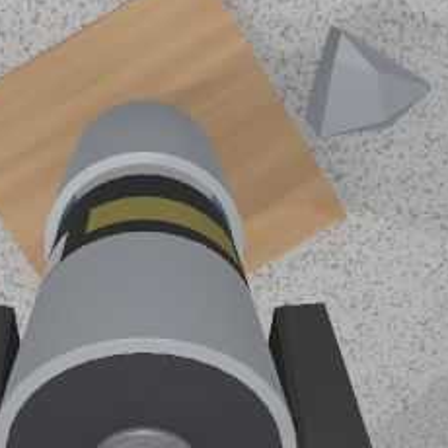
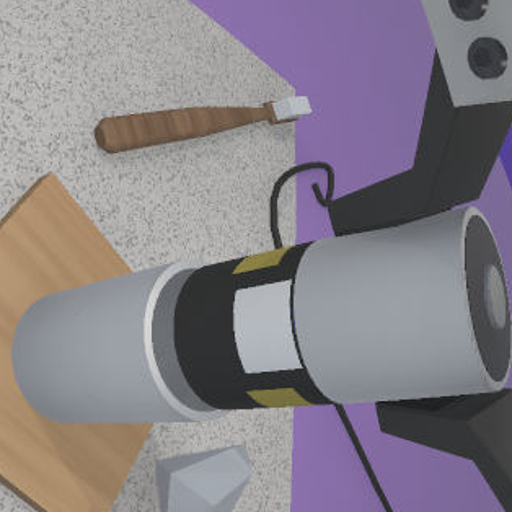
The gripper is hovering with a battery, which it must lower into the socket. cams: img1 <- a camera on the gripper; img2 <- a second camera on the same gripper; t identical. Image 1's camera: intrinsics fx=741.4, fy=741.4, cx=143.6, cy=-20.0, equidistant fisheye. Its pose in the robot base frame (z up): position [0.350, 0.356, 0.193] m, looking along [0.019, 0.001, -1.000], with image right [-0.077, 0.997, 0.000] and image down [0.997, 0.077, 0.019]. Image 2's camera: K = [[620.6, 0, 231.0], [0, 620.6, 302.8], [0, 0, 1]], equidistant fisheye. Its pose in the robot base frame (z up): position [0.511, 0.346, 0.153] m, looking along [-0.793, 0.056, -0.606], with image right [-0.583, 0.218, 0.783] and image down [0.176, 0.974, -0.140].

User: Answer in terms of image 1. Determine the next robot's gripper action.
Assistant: It's lined up and straight, so push it straight in.
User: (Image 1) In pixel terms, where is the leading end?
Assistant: (144, 258)
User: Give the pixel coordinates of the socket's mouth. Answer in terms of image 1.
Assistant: (144, 247)
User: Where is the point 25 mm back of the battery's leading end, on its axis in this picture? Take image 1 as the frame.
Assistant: (144, 320)
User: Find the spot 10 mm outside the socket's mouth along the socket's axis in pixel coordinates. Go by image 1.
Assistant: (144, 267)
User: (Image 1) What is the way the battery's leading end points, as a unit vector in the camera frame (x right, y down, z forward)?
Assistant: [0.00, -0.02, 1.00]
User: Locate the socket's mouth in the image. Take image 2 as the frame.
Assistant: (203, 339)
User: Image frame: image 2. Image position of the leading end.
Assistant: (222, 336)
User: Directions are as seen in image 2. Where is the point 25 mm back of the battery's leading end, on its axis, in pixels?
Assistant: (318, 323)
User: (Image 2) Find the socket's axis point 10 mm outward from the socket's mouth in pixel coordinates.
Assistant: (237, 334)
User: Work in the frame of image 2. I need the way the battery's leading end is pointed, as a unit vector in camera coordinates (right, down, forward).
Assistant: [-0.78, 0.14, 0.61]
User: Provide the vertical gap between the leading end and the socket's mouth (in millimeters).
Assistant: 5.7
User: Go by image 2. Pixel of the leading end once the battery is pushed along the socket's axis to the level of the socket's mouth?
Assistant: (203, 339)
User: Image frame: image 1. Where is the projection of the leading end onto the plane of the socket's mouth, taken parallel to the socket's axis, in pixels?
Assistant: (144, 247)
